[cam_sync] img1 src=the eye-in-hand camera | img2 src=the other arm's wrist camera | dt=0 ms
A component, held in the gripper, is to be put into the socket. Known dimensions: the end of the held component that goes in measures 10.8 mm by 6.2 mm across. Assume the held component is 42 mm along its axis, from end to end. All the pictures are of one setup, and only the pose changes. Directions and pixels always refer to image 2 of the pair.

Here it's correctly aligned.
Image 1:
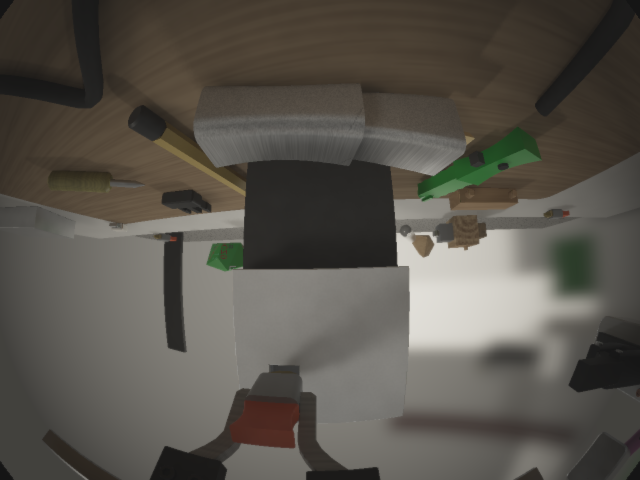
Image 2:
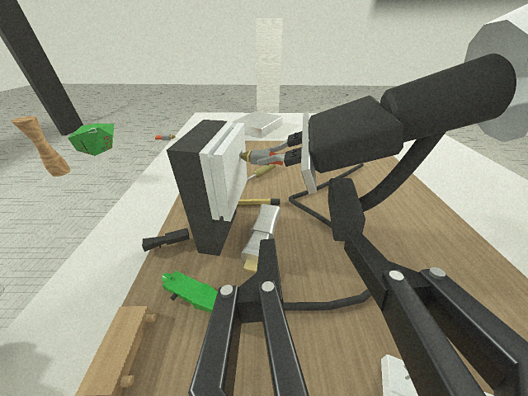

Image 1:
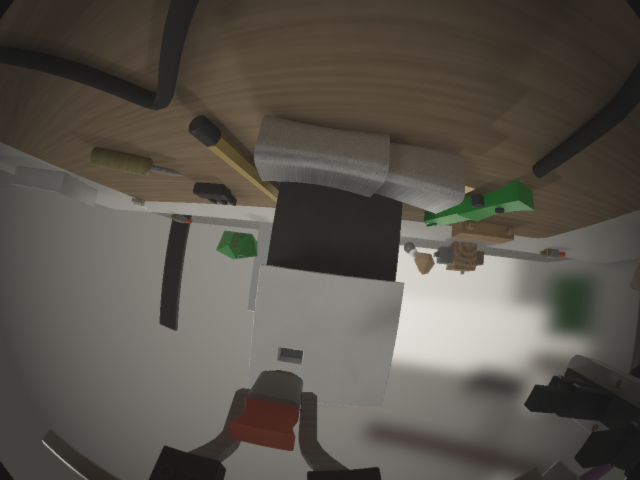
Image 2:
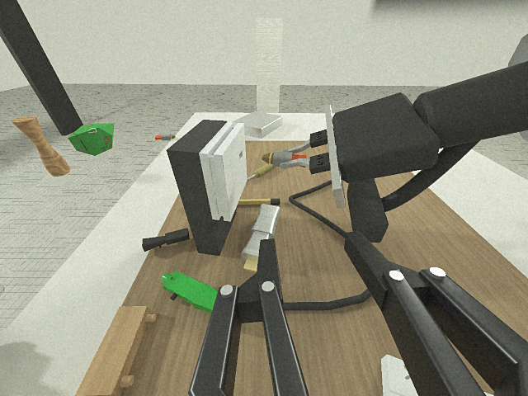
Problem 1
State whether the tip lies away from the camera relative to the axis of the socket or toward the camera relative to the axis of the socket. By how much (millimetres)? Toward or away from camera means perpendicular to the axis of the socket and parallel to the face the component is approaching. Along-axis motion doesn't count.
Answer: 0 mm
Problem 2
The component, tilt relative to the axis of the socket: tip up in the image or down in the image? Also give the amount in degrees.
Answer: 0.0 deg
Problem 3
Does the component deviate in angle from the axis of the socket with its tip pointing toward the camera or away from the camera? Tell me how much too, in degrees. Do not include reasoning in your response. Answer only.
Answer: toward, 0.1 deg
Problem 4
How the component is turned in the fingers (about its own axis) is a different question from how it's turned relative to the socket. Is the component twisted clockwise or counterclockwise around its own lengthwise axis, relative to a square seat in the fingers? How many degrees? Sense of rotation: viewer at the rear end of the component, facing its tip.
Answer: clockwise, 8.7 deg
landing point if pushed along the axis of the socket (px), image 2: (240, 155)
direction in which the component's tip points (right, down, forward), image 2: [-0.99, -0.10, 0.12]

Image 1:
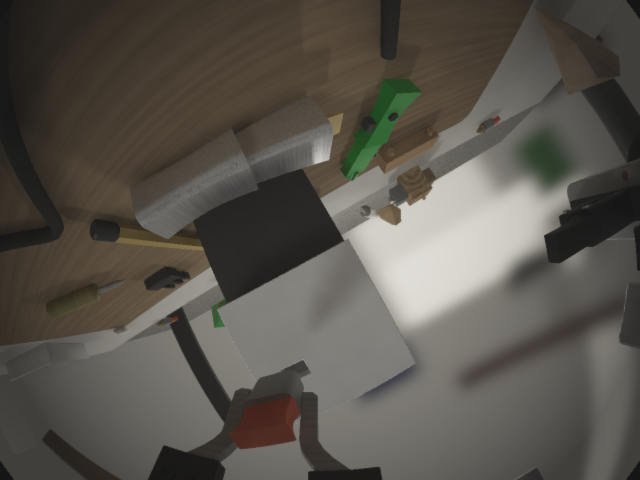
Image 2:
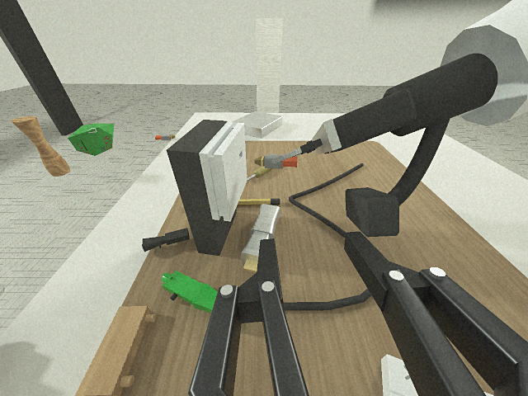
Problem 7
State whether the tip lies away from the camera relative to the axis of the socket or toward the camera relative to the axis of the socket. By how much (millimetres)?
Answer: away, 3 mm
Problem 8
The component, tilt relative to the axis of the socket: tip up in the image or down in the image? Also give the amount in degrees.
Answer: down, 3.5 deg
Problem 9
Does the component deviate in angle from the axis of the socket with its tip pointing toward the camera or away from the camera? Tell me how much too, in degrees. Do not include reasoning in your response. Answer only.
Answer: away, 1.1 deg
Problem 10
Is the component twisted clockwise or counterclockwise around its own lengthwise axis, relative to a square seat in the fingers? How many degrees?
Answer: counterclockwise, 19.7 deg
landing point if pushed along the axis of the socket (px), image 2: (241, 159)
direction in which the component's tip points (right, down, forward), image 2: [-0.99, -0.05, 0.15]

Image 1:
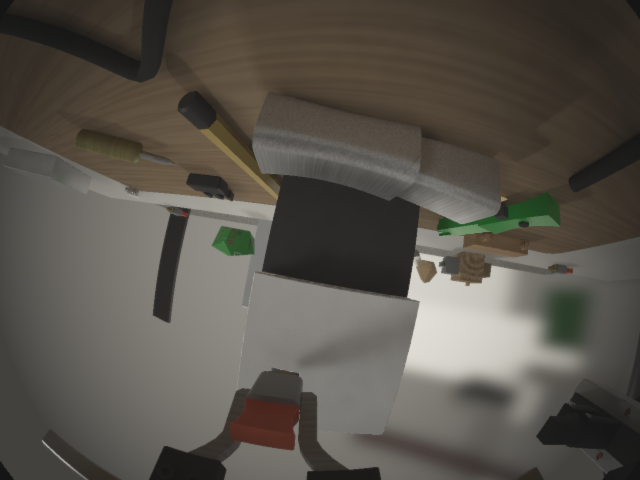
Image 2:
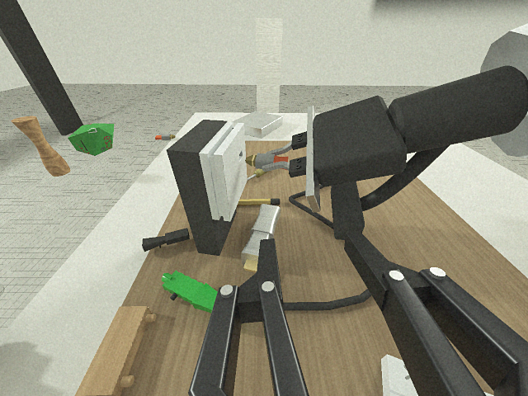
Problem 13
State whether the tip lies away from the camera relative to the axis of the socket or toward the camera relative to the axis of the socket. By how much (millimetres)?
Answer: away, 2 mm
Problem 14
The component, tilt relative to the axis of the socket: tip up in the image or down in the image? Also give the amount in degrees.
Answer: down, 0.4 deg
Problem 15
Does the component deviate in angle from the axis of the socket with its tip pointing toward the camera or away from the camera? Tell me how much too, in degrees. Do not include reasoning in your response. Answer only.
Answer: toward, 0.7 deg
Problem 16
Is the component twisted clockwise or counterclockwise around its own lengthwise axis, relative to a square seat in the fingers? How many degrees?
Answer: clockwise, 6.2 deg
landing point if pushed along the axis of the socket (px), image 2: (241, 159)
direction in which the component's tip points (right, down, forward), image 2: [-0.99, -0.09, 0.11]

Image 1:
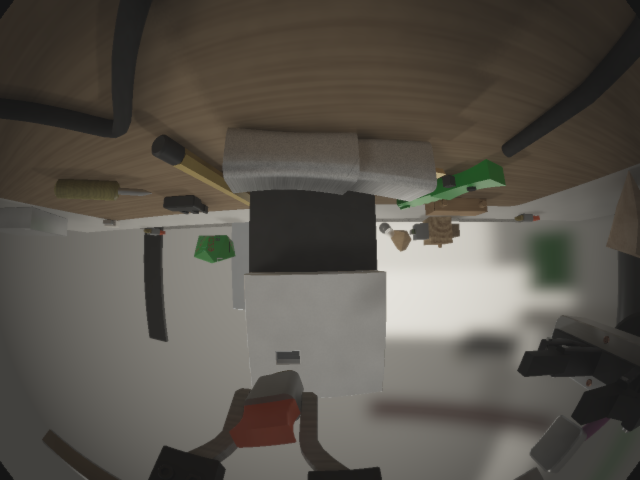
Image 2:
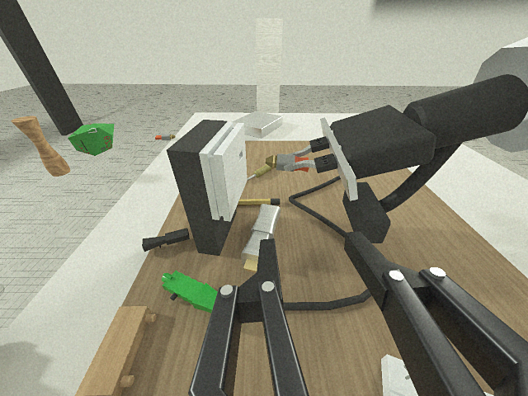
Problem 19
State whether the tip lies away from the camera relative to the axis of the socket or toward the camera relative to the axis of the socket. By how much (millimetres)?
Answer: away, 2 mm
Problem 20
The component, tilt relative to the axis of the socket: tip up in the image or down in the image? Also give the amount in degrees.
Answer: up, 0.3 deg
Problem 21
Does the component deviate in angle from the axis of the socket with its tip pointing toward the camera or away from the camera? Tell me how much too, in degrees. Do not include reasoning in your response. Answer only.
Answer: toward, 5.9 deg
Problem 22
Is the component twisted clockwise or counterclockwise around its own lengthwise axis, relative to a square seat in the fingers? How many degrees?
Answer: counterclockwise, 15.2 deg
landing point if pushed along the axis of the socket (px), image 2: (241, 158)
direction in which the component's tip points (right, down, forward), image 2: [-1.00, -0.09, 0.02]

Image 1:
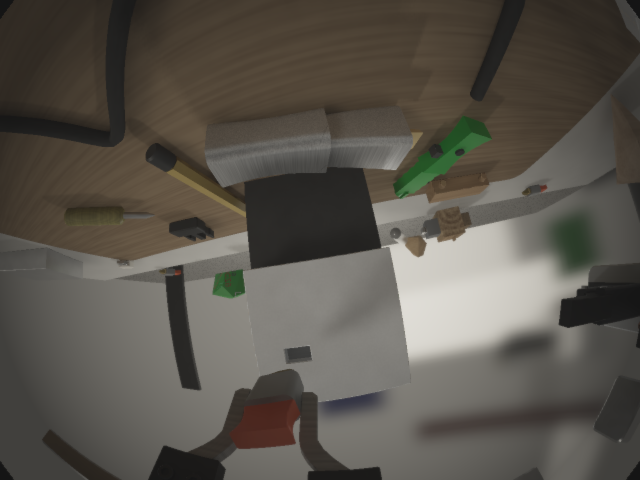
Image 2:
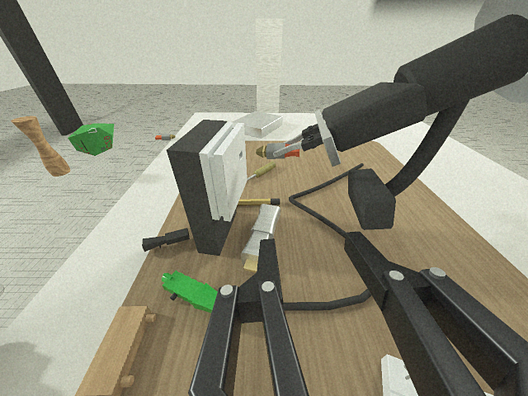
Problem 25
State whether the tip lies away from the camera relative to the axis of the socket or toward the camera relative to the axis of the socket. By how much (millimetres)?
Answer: away, 2 mm
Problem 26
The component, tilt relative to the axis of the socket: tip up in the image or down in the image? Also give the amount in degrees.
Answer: down, 6.6 deg
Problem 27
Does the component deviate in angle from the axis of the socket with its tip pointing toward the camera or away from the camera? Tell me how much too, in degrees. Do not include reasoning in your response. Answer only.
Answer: away, 2.6 deg
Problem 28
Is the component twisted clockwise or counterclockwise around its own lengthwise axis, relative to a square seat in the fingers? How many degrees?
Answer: counterclockwise, 15.6 deg
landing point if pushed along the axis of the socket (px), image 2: (241, 150)
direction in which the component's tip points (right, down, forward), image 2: [-0.98, 0.00, 0.19]
